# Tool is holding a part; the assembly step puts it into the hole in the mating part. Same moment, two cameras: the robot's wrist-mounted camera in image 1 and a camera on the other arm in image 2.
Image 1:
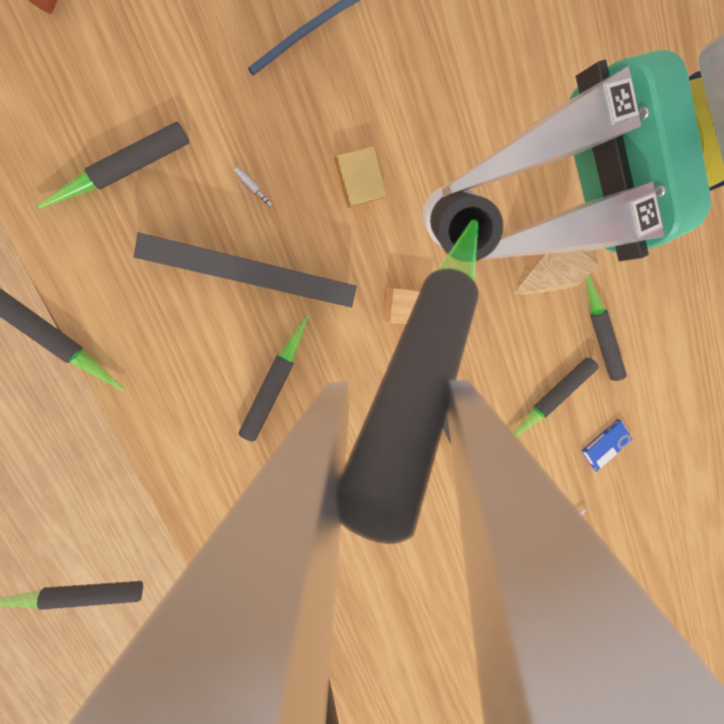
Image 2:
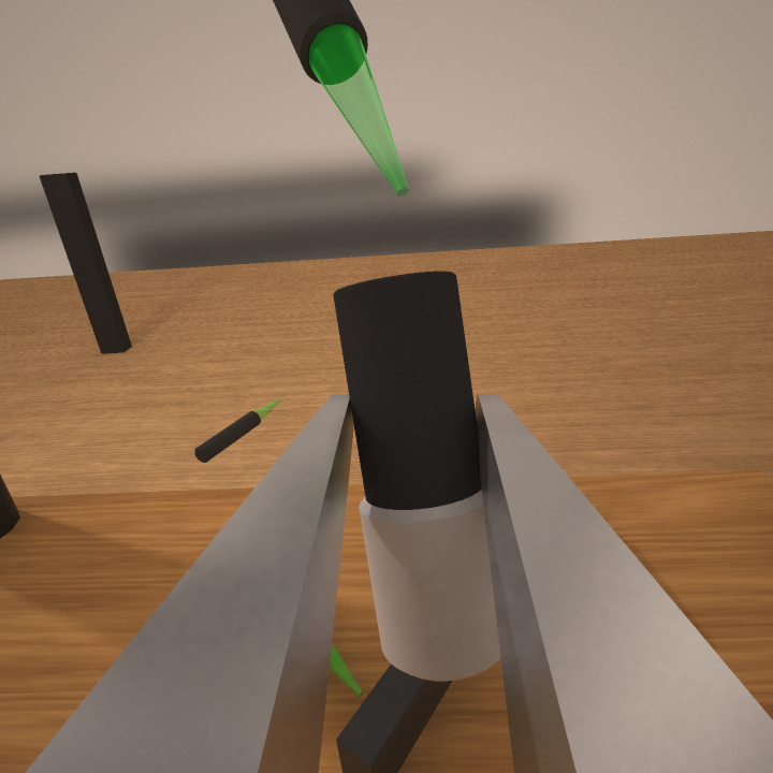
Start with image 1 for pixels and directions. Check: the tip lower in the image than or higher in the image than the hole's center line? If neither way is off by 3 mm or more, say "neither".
higher
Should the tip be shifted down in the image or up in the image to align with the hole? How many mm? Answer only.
down, 3.7 mm
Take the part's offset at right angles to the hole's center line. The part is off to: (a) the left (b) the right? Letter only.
a
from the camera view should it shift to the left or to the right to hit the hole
to the right
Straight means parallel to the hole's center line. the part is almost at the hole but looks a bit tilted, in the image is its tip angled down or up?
its tip is angled up.
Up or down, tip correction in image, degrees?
Down 21°
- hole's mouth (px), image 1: (470, 229)
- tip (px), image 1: (474, 223)
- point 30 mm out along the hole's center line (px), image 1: (486, 241)
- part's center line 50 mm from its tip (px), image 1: (441, 316)
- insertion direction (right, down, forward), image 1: [0.06, -0.38, 0.92]
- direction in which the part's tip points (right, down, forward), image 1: [0.33, -0.67, 0.67]
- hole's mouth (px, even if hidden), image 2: (394, 283)
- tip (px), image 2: (403, 192)
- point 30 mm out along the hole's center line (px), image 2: (369, 118)
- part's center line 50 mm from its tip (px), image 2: (318, 18)
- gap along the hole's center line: 16.2 mm
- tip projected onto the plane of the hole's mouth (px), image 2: (415, 280)
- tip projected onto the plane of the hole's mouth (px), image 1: (466, 218)
